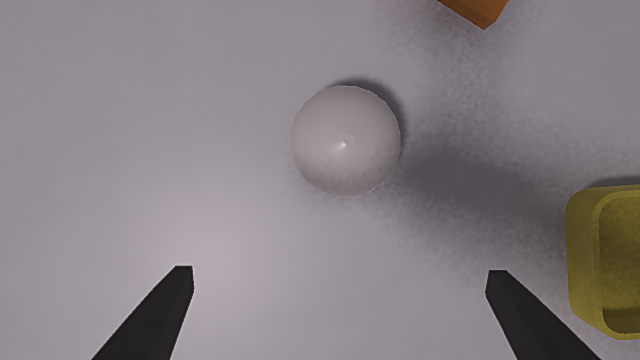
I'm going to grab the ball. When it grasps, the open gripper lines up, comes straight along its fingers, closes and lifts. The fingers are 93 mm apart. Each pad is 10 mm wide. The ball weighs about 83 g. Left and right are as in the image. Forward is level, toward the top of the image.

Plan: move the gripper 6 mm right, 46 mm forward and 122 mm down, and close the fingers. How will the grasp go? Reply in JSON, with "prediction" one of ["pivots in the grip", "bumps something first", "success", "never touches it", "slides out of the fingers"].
{"prediction": "success"}
